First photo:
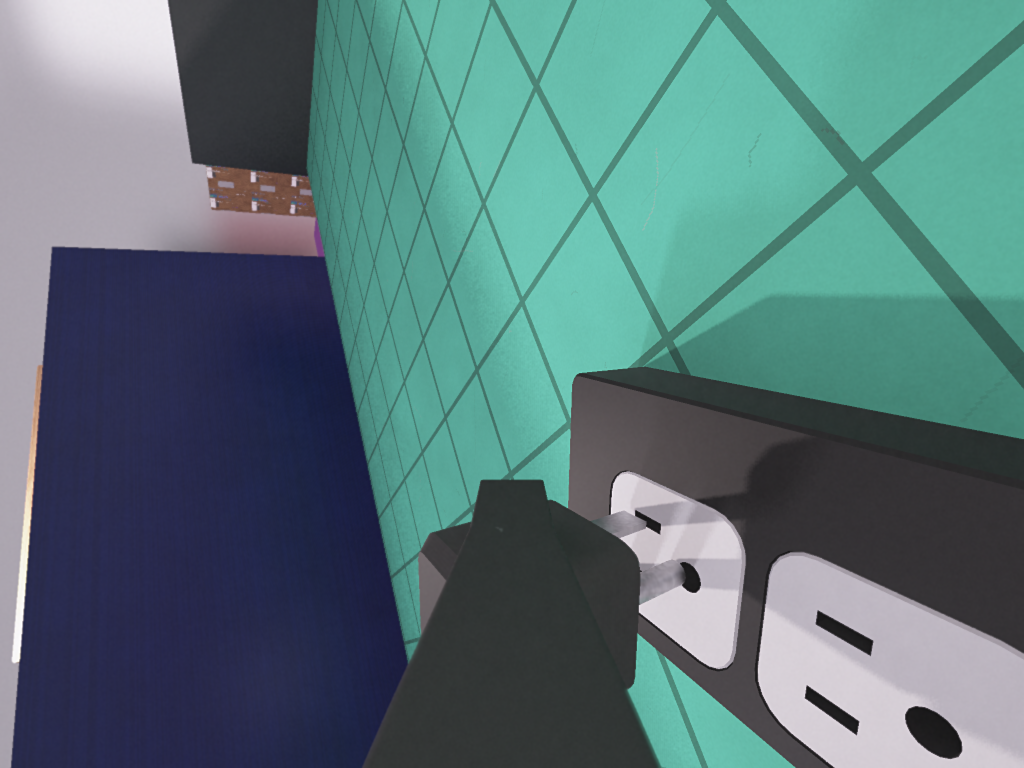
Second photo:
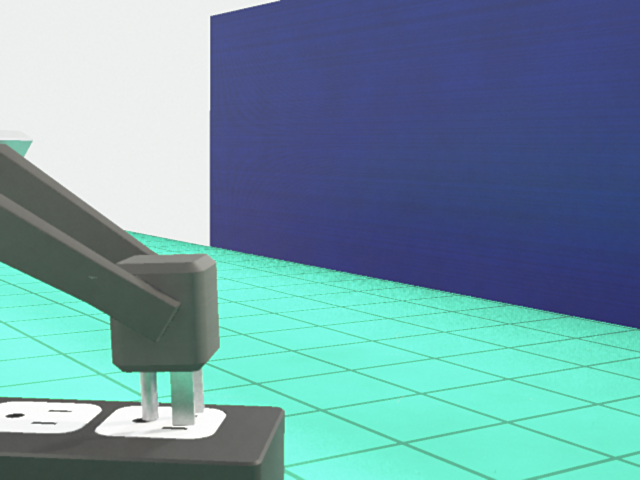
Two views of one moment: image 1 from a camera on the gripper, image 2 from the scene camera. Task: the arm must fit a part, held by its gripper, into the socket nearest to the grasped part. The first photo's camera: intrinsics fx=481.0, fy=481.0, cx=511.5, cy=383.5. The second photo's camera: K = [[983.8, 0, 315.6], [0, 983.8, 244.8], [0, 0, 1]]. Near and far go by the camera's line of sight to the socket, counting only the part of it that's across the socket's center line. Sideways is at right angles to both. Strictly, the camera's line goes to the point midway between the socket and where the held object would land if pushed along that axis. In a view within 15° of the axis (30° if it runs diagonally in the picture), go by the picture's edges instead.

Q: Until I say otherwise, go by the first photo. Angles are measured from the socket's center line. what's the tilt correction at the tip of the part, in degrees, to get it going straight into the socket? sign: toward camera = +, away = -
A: +2°

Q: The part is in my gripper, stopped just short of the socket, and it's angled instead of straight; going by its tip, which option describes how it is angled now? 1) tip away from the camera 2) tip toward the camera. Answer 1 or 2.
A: 1

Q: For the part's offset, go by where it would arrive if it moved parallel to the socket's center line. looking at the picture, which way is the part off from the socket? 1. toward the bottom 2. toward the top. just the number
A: 2

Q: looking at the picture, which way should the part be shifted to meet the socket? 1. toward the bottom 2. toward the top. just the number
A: 1

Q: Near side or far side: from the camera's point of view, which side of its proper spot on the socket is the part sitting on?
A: Far side

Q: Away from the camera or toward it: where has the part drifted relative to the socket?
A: Away from it

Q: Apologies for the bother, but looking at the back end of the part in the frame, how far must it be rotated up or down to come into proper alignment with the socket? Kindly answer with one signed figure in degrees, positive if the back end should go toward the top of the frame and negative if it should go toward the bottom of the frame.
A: +2°
